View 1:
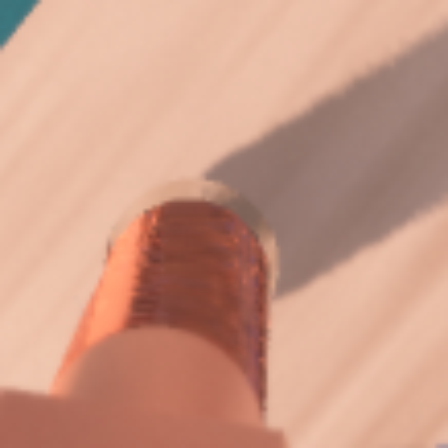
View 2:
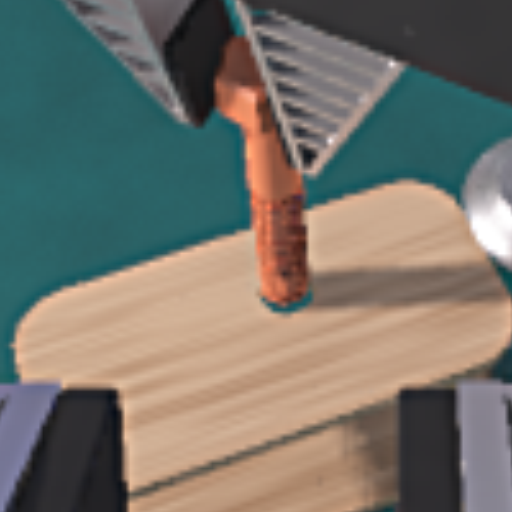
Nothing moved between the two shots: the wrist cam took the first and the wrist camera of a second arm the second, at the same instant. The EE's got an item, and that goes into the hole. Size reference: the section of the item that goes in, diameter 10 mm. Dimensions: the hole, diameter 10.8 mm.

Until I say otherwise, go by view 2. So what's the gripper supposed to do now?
It's lined up and straight, so guide it straight in.

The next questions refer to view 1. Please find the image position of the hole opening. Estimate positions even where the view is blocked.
(192, 263)

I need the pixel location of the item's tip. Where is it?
(189, 275)

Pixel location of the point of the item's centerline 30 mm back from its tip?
(158, 411)

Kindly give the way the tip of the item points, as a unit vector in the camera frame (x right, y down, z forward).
[0.00, -0.16, 0.99]

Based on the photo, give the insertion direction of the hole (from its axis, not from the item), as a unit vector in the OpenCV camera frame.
[0.00, -0.16, 0.99]

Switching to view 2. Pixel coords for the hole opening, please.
(286, 291)

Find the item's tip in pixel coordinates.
(285, 285)

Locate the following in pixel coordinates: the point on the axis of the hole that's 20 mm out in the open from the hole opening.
(281, 230)

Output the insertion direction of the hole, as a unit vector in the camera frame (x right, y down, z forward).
[-0.01, 0.64, 0.77]

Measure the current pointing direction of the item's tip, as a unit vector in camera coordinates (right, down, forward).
[-0.01, 0.64, 0.77]

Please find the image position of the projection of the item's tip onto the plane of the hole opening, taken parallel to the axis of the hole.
(285, 292)

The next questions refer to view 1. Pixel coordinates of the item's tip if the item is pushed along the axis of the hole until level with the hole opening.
(191, 267)
